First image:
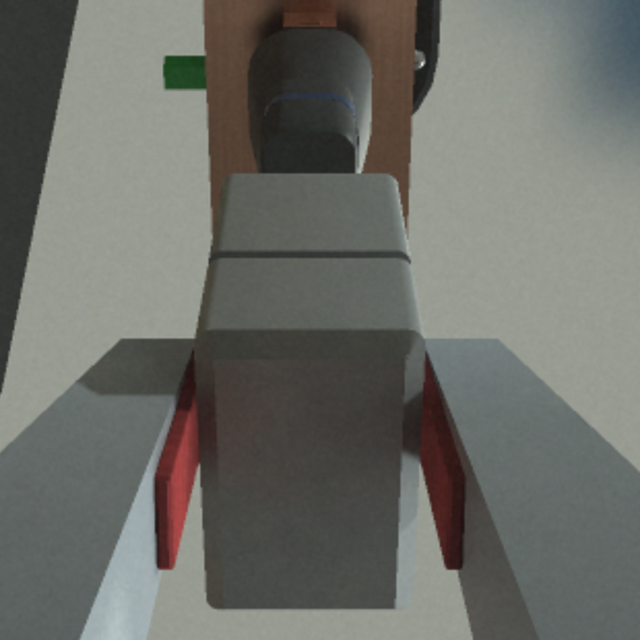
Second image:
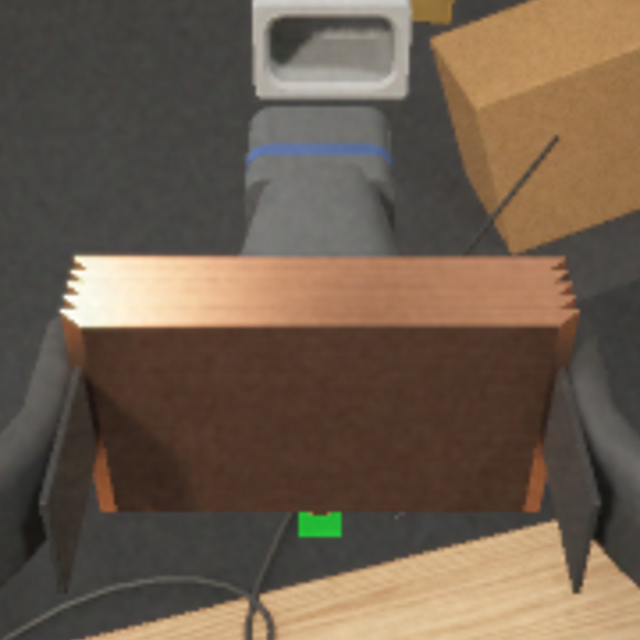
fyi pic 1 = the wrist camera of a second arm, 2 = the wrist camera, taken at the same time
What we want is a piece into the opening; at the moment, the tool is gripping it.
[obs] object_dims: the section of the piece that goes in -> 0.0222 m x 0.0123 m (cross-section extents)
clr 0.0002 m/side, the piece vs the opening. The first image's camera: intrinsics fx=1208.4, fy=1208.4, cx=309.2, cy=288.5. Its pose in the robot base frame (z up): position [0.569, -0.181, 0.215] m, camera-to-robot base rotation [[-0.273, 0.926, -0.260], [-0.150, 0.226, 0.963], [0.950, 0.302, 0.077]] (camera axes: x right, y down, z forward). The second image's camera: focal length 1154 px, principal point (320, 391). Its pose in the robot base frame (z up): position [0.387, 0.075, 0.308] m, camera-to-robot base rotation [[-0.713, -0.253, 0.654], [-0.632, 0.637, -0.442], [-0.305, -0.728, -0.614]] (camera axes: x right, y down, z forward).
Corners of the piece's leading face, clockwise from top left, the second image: (253, 106), (386, 106), (383, 169), (255, 170)
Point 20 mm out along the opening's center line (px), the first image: (309, 221)
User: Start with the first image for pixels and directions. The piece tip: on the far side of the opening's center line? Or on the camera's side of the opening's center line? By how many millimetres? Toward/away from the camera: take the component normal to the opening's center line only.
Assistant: Far side, 2 mm
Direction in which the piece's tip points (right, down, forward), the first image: [0.00, 0.45, -0.89]
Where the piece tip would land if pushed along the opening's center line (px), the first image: (309, 312)
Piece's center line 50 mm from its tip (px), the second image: (319, 345)
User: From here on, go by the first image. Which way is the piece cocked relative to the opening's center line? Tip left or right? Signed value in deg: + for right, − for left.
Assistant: 0
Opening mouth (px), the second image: (331, 53)
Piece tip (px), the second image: (319, 139)
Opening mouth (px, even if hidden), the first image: (309, 295)
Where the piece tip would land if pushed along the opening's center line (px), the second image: (319, 53)
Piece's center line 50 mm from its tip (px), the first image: (309, 92)
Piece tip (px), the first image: (309, 209)
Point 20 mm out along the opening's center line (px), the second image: (332, 111)
